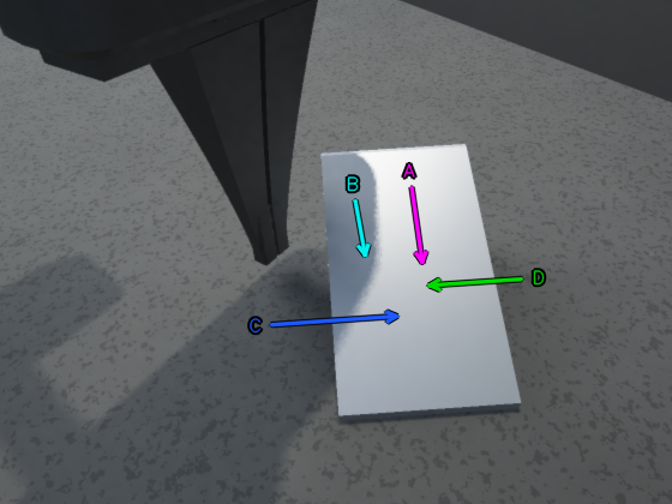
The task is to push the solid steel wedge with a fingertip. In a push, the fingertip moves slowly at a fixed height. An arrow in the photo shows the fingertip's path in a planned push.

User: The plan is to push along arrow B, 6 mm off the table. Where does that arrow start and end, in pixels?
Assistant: From [355, 200] to [365, 255]

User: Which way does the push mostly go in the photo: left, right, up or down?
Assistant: down

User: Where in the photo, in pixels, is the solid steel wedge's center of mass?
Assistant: [402, 256]

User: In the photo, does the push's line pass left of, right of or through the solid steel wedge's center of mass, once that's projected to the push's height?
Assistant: Left of it

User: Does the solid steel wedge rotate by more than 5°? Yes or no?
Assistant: Yes
